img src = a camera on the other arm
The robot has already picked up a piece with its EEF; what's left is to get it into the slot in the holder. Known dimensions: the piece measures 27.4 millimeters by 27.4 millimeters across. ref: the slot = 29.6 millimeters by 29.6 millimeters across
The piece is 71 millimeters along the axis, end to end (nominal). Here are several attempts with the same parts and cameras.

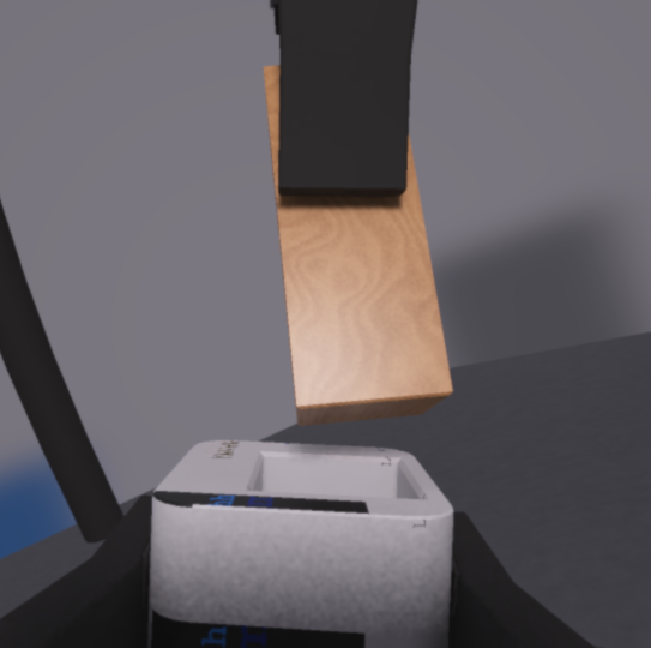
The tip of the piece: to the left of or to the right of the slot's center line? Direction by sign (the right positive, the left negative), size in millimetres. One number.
+6.2
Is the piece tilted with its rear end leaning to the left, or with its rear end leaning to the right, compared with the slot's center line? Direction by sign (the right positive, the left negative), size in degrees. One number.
-9.1
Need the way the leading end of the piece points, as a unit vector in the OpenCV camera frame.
[0.09, 0.96, -0.27]

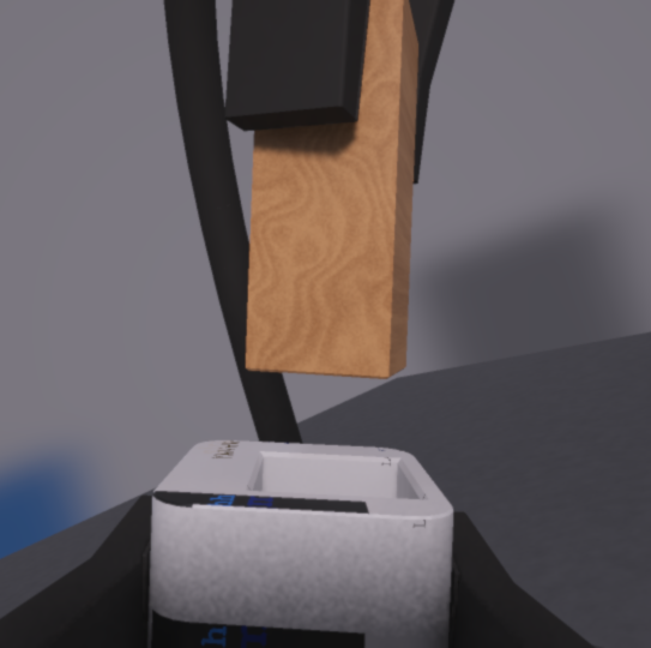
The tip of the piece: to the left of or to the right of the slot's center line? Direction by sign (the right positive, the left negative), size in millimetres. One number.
-1.1
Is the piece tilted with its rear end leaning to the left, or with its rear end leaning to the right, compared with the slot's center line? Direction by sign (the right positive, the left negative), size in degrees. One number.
0.0
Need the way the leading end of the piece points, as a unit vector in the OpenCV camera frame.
[-0.04, 1.00, 0.01]

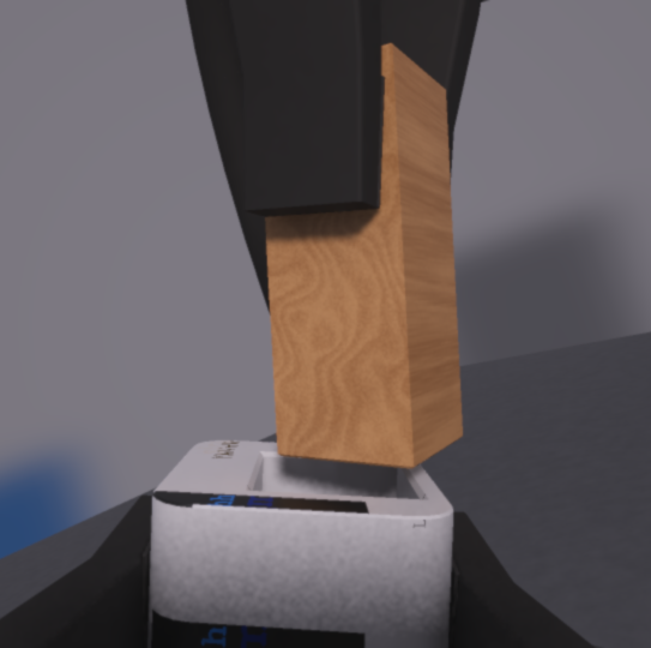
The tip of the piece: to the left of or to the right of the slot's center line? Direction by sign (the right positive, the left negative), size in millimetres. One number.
+7.7
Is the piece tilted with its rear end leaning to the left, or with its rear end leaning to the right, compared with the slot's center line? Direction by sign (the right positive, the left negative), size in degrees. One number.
-5.1
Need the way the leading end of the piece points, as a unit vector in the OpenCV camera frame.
[0.05, 1.00, 0.01]

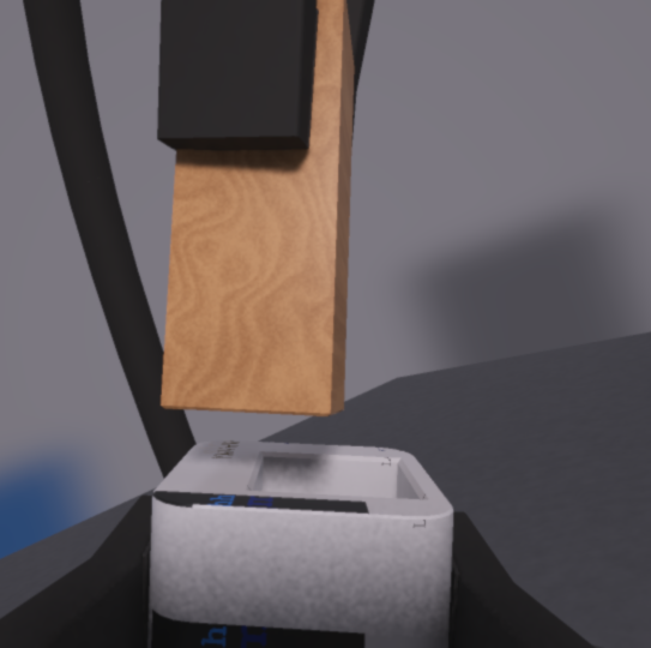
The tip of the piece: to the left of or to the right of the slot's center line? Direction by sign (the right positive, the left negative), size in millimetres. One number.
-13.9
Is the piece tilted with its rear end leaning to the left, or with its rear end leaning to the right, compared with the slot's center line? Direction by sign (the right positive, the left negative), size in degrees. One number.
0.0
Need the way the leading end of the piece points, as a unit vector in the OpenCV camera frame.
[-0.04, 0.99, -0.10]

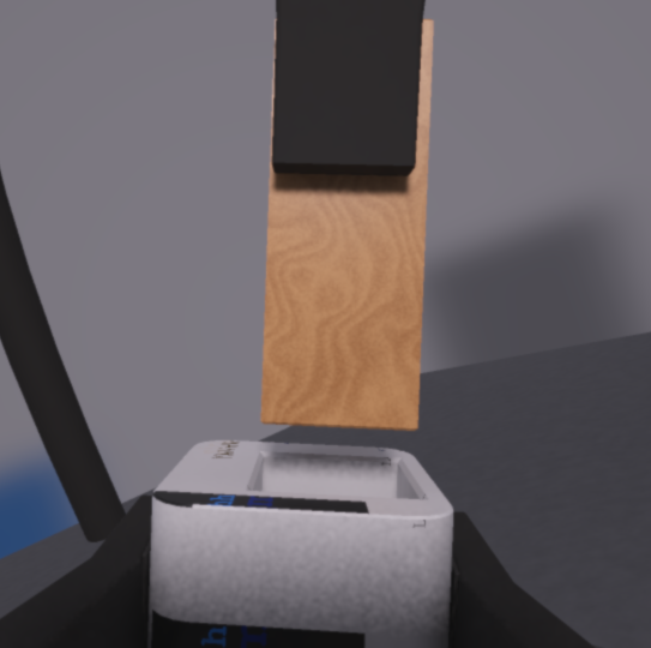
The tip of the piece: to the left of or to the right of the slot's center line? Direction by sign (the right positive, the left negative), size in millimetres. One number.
0.0
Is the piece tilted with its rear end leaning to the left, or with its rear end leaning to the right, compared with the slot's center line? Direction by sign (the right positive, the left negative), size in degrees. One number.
0.0
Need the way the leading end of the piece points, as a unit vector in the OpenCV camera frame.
[-0.04, 1.00, 0.01]

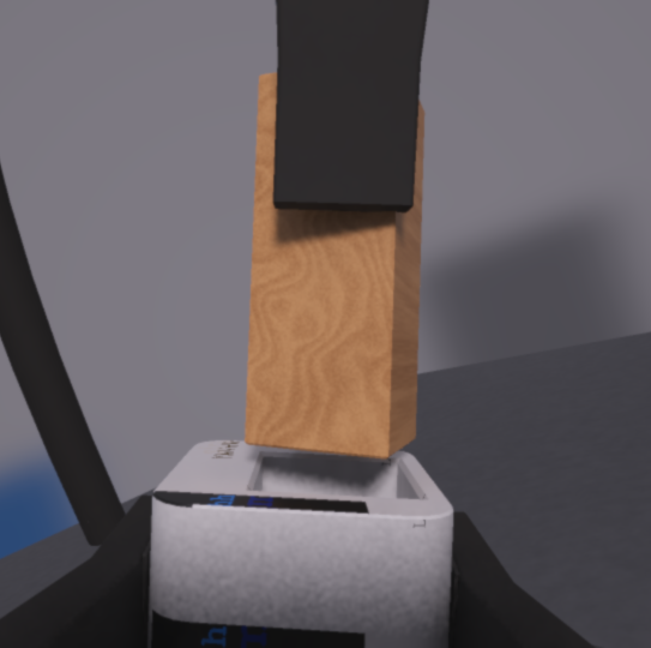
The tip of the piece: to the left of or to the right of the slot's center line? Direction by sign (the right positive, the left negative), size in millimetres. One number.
+0.2
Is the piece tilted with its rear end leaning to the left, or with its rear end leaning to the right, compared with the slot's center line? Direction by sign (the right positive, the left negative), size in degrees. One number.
-0.2
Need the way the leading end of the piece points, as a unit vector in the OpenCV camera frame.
[-0.04, 1.00, -0.04]

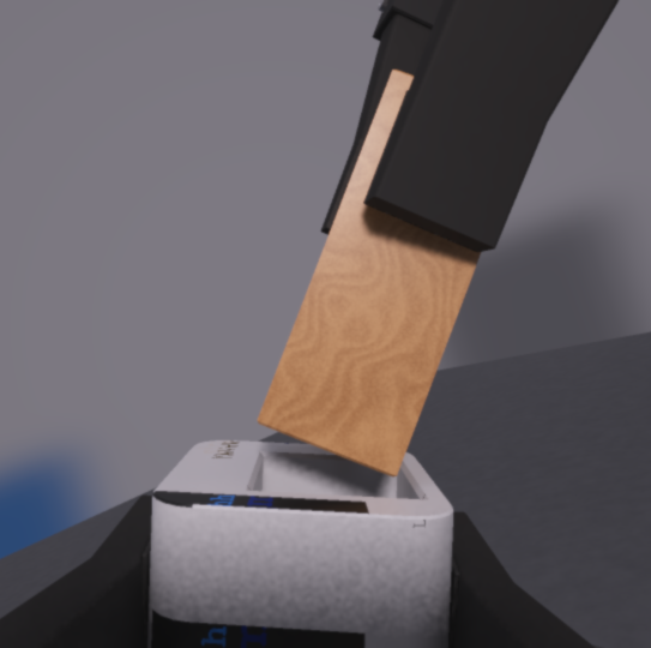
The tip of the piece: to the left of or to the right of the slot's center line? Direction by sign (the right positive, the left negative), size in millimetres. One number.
-2.3
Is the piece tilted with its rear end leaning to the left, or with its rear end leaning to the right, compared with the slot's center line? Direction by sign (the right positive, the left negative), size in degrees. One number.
+18.8
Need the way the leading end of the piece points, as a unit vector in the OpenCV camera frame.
[-0.36, 0.93, -0.03]

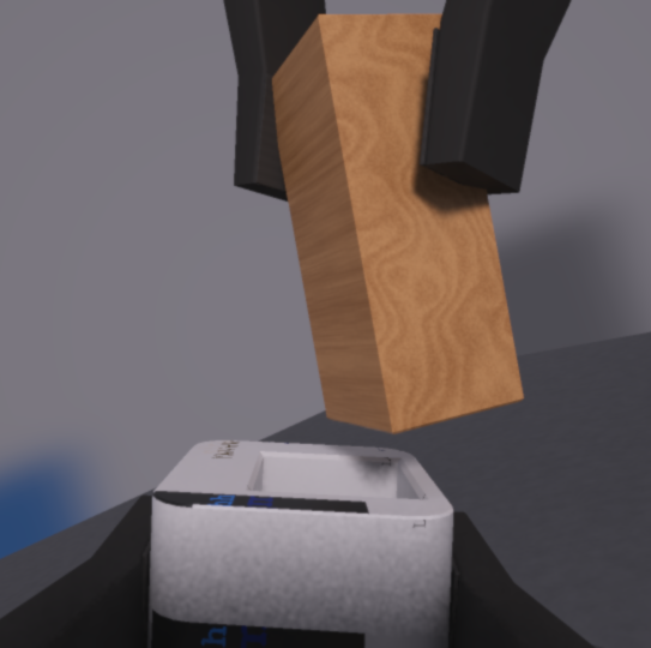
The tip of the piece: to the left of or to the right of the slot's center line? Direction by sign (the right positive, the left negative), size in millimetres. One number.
+16.1
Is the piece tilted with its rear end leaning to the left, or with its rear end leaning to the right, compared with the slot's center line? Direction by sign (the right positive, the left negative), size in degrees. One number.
-12.2
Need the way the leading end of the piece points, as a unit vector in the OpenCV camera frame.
[0.18, 0.98, 0.00]
